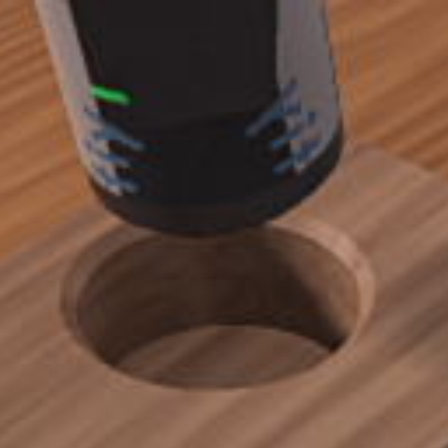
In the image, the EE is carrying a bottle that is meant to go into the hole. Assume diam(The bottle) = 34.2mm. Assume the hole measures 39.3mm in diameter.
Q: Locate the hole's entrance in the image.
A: (218, 291)
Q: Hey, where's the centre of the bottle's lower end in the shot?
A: (218, 163)
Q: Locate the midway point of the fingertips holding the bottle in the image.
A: (193, 22)
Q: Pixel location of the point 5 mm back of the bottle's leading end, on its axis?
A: (211, 131)
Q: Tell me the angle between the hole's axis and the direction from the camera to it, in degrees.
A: 54
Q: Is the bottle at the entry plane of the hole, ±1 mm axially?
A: no
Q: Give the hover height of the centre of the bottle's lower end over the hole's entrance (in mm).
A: 17.8
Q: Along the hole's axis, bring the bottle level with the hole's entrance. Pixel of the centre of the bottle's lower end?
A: (228, 276)
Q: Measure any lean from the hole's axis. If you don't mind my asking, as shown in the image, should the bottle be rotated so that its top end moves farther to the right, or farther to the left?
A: Its top end should move 7° farther to the right.
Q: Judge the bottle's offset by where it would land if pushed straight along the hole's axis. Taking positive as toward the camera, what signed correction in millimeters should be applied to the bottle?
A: +3.2 mm
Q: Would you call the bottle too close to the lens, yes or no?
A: No
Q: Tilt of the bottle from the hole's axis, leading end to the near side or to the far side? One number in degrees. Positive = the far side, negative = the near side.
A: +3
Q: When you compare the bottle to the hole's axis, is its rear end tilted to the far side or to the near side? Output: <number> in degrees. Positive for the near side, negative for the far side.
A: +3
